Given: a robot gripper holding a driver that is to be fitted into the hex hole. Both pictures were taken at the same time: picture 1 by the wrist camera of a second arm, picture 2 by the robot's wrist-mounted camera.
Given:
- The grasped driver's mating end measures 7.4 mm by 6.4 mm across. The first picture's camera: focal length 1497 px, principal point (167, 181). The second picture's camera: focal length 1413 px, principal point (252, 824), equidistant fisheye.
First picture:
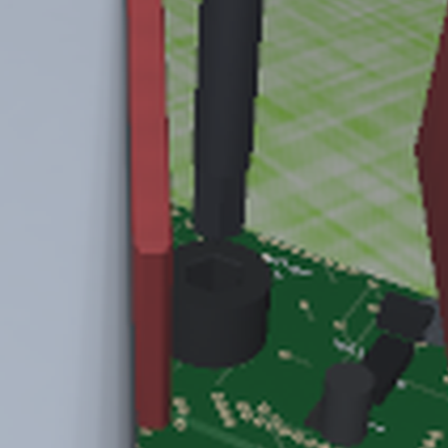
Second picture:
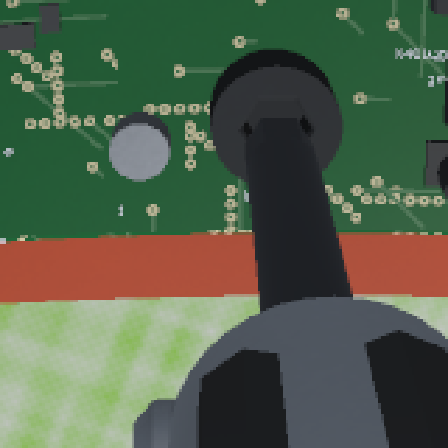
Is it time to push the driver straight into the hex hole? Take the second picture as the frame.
Yes. It's lined up and straight, so slide it straight in.
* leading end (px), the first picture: (217, 227)
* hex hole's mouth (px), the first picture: (215, 273)
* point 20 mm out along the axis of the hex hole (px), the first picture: (223, 142)
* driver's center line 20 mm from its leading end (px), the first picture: (226, 91)
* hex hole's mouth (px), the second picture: (276, 128)
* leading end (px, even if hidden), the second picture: (278, 144)
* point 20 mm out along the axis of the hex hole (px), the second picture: (286, 179)
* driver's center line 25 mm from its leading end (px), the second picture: (291, 215)
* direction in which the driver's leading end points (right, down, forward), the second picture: [-0.03, -0.69, 0.73]
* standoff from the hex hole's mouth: 0.0072 m
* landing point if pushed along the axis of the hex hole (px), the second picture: (275, 127)
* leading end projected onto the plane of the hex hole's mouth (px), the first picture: (214, 272)
